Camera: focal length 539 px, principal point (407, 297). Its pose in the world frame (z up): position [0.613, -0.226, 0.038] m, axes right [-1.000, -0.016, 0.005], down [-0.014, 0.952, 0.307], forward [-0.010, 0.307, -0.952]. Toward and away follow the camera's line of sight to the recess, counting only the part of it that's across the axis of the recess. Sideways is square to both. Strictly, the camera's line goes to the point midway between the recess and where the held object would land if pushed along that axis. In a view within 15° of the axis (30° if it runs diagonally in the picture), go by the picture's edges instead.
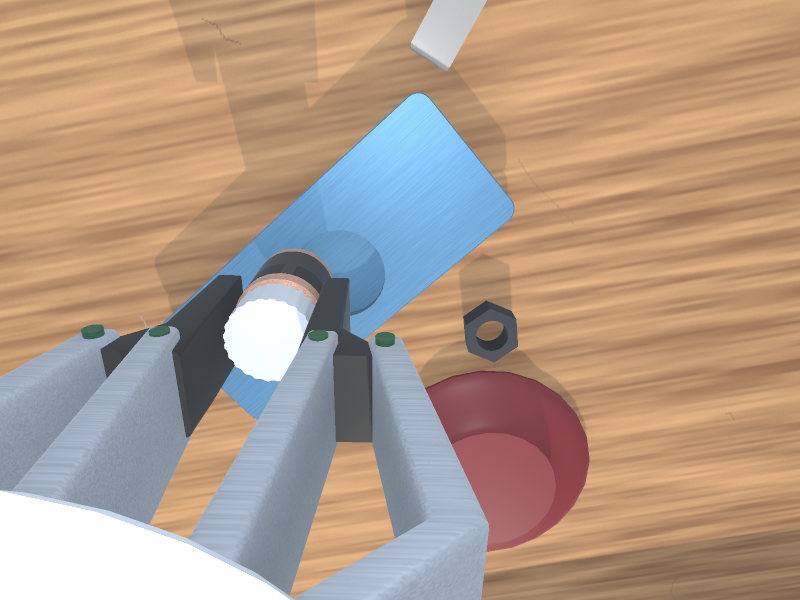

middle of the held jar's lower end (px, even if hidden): (297, 282)
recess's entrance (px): (340, 274)
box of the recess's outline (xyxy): [295, 230, 384, 316]
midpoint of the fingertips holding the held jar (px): (286, 311)
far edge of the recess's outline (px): (319, 311)
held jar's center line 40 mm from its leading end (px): (274, 330)
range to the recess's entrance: 19.7 cm
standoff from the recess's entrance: 6.8 mm
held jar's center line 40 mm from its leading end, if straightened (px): (270, 323)
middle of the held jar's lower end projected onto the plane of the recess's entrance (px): (300, 277)
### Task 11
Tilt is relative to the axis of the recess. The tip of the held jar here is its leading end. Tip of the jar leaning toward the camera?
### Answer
Yes
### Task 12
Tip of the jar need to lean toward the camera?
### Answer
No
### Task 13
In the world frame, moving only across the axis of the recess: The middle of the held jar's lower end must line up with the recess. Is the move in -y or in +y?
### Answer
-y
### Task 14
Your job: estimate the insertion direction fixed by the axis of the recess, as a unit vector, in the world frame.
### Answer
[0.00, 0.00, -1.00]
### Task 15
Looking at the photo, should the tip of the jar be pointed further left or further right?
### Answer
It should be pointed further right.
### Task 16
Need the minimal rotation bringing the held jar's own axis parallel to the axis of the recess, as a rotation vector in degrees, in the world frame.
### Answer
[3, 2, 0]
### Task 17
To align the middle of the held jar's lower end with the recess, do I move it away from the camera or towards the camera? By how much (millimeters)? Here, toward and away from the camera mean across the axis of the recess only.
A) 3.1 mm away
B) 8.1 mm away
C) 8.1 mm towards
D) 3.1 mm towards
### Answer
C
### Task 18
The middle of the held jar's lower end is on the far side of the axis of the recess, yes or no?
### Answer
yes
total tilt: 3.5 degrees
